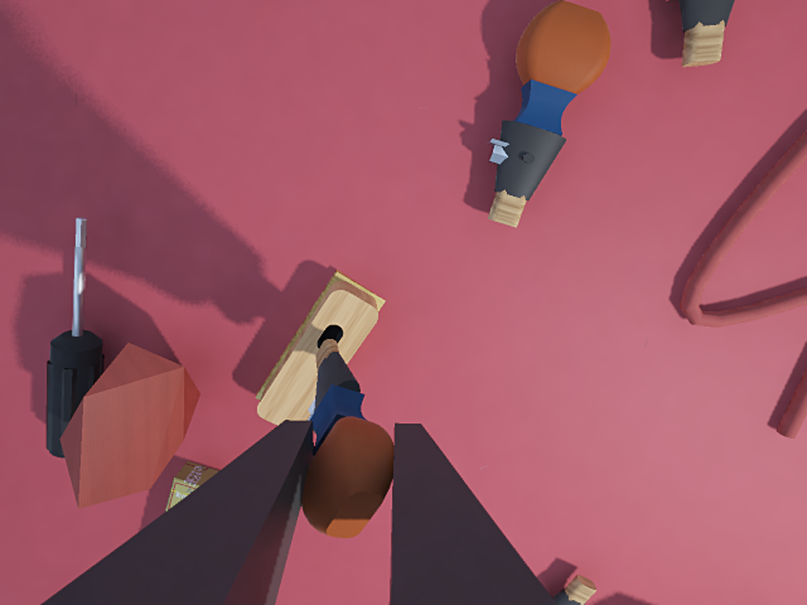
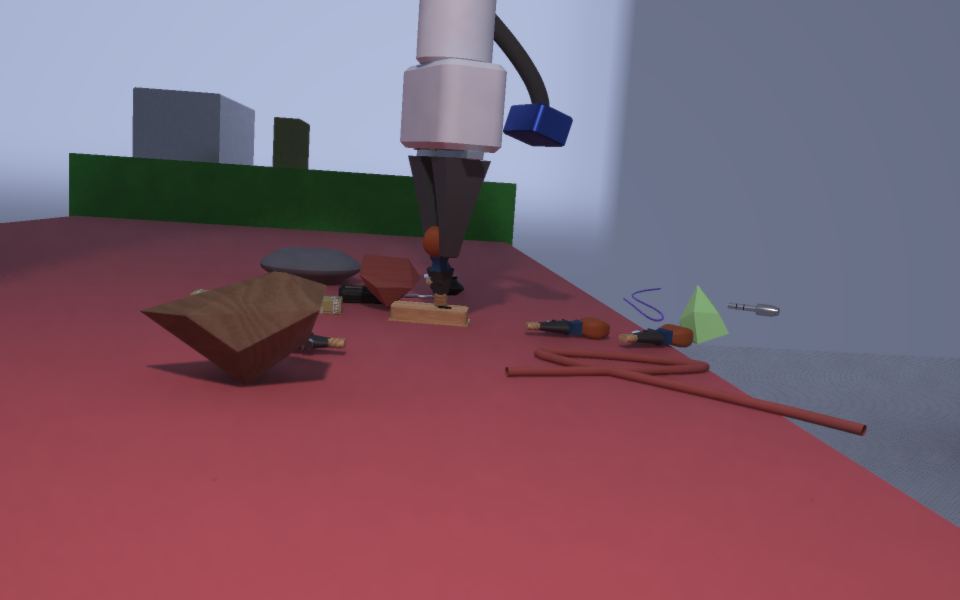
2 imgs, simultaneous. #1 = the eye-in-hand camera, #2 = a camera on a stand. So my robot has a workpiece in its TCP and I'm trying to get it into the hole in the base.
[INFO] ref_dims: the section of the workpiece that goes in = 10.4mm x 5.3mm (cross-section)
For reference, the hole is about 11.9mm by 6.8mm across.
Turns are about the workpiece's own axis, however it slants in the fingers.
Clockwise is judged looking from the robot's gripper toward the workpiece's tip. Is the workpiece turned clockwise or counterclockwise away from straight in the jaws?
Clockwise
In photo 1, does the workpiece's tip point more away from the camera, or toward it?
Away
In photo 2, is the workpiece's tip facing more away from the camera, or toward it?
Away
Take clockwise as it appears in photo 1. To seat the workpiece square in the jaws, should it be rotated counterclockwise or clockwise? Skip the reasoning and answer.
Counterclockwise
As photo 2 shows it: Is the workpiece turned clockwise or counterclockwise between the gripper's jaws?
Clockwise
